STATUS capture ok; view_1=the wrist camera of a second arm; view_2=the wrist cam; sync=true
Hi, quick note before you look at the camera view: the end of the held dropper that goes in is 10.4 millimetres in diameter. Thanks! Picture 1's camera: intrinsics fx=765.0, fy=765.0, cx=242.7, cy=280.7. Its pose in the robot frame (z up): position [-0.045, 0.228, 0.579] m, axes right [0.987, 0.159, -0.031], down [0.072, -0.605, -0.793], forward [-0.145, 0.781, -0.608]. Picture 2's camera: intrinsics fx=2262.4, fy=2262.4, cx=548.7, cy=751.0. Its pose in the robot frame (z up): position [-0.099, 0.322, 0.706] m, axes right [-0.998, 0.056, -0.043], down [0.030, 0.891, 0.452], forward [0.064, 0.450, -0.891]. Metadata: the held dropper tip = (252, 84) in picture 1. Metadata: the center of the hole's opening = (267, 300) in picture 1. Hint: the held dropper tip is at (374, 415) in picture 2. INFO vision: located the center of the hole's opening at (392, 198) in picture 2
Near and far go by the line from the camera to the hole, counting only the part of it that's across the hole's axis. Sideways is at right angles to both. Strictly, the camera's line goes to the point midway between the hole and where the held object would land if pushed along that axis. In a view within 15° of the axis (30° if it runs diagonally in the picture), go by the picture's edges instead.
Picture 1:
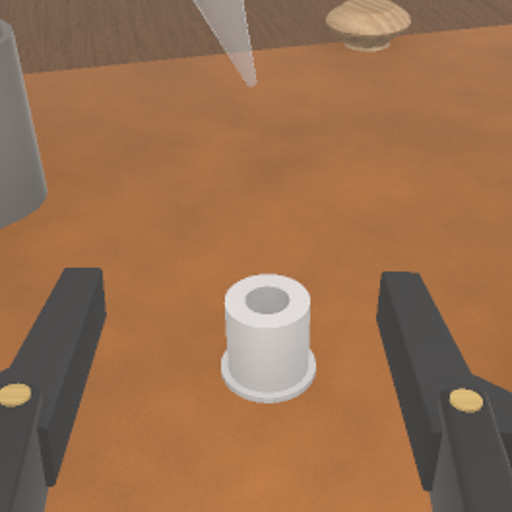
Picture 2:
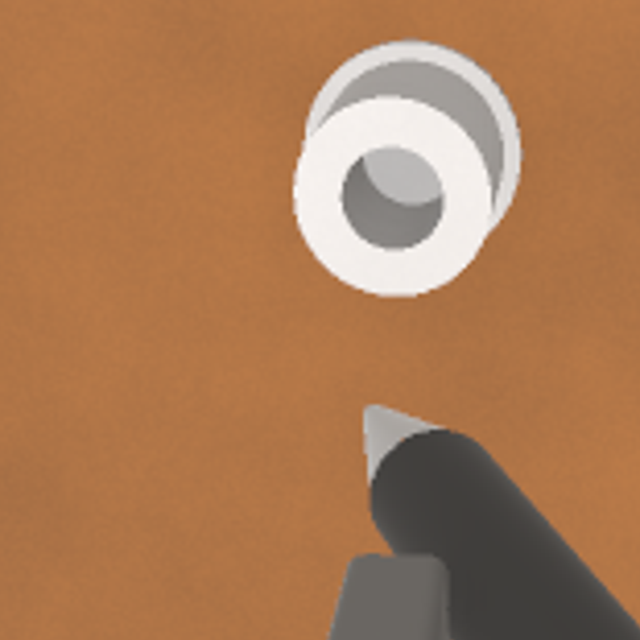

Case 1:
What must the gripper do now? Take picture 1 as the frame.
Tilt the held dropper's back end 19° to the right and 3° nearer to the camera, pivoting on its leading end. Shift the held dropper 2.5 mm to the right and 7.2 mm nearer to the camera. Then slide it straight in.
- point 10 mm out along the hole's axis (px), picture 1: (266, 268)
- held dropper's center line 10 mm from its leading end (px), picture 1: (236, 41)
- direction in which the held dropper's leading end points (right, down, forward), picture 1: [0.36, 0.77, 0.53]
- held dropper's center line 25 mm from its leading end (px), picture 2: (442, 504)
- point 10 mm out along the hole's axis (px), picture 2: (382, 220)
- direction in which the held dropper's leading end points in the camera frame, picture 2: [-0.29, -0.42, 0.86]
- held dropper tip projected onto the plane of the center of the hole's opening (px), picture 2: (429, 257)
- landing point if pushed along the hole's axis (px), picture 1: (257, 283)
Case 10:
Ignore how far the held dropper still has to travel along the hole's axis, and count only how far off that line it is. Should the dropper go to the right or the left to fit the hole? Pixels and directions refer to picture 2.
It should go to the left.
